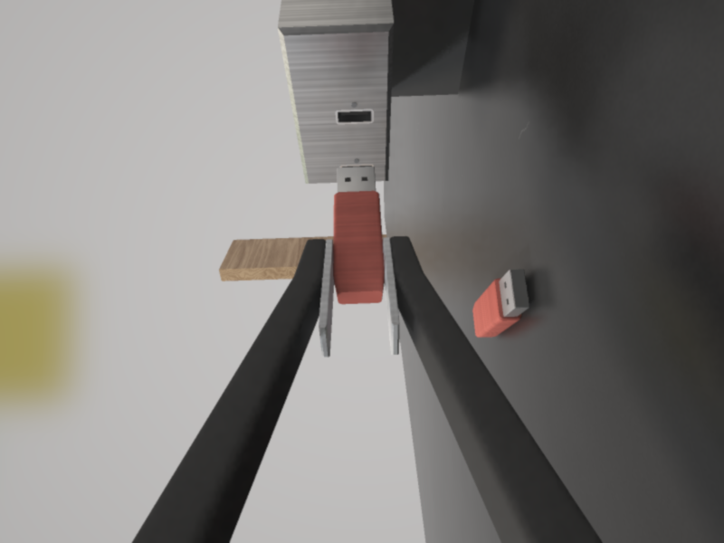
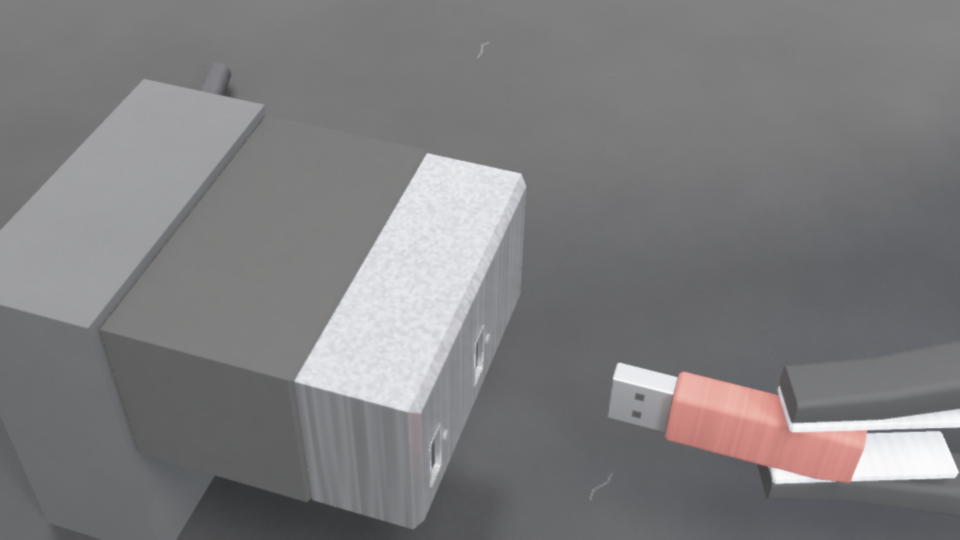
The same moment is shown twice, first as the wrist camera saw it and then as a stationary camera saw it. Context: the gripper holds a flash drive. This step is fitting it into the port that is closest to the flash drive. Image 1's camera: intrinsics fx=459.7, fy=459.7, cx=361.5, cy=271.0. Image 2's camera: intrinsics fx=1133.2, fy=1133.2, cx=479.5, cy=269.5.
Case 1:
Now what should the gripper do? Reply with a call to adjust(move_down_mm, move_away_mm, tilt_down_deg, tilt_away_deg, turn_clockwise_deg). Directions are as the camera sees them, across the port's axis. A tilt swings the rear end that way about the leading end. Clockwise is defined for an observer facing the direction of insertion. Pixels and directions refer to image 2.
adjust(0.0, 0.0, 0, 0, 0)
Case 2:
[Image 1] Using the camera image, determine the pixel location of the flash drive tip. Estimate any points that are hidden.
(356, 171)
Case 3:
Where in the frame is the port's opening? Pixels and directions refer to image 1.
(354, 116)
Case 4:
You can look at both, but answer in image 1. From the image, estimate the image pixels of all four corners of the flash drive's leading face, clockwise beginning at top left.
(337, 167), (374, 165), (374, 175), (338, 177)
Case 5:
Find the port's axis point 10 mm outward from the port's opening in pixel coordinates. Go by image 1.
(355, 135)
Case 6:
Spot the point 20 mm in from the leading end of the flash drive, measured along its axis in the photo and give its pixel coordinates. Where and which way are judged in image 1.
(357, 218)
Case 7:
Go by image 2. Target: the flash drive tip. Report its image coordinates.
(612, 390)
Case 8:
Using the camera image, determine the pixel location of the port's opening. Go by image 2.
(479, 356)
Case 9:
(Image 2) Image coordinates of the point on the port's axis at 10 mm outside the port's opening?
(526, 368)
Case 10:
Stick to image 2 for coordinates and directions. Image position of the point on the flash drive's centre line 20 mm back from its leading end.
(713, 415)
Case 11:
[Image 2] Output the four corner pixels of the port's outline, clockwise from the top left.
(483, 327), (482, 367), (475, 384), (475, 344)
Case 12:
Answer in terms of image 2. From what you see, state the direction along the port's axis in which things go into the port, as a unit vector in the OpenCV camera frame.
[-0.95, -0.23, 0.21]
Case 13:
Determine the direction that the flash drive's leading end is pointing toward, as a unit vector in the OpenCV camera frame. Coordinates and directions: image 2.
[-0.95, -0.23, 0.21]
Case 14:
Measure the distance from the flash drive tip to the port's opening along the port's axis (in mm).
27.6
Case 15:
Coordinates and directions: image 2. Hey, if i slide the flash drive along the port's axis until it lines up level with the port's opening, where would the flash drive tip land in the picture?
(479, 356)
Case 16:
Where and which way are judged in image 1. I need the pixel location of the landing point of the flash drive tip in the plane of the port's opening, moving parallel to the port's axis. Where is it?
(354, 116)
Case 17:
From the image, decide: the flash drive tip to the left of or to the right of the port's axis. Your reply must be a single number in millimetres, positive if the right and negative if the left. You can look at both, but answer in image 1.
0.0
